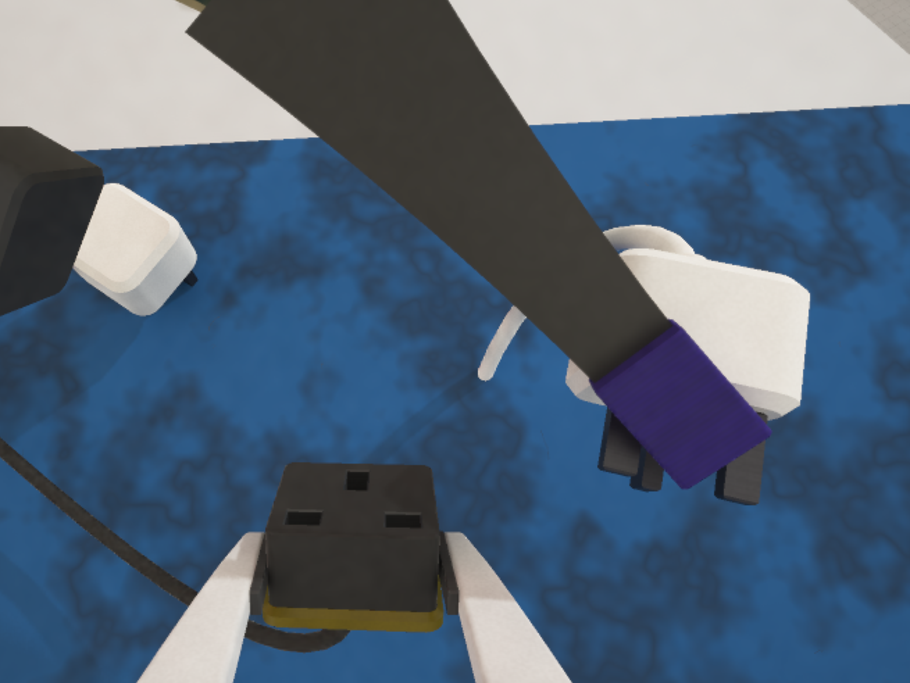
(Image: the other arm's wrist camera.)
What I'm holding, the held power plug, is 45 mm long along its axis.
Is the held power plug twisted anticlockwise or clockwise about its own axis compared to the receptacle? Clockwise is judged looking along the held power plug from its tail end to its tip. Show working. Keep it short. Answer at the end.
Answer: Across its tip, its midline runs from (586, 471) to (729, 506)
Matched to the receptacle, that would run from (588, 471) to (726, 506)
So it's rolled about 5° clockwise
Answer: clockwise

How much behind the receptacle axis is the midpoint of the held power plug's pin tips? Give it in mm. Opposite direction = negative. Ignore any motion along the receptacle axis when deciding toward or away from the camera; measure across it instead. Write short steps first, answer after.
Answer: Tip at (657, 488), receptacle at (355, 495)
Gap along the axis ≈ 11.4 mm
Pushed straight in, it lands at (650, 537)
Its miss has a component of 5.2 px toward the viewer
Scale that way ≈ 2.44 px/mm
Offset = 5.2 / 2.44 = 2.1 mm
Answer: -2.1

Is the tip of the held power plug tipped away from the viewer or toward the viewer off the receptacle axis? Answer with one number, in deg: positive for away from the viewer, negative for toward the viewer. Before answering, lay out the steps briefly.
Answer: If it were straight, the held power plug would be seen about 63° from end-on
It's seen about 96° from end-on
Its tail end leans 96 - 63 = 33° away from the viewer, so its tip points toward the viewer
Answer: -33

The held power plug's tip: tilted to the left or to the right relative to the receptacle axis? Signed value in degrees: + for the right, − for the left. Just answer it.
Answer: -7

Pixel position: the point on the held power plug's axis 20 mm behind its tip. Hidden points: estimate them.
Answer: (670, 394)

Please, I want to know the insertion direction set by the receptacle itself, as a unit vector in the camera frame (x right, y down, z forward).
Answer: [0.00, 0.96, 0.29]

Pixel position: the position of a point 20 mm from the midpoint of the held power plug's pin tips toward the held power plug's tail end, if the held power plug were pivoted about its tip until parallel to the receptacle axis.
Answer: (670, 398)
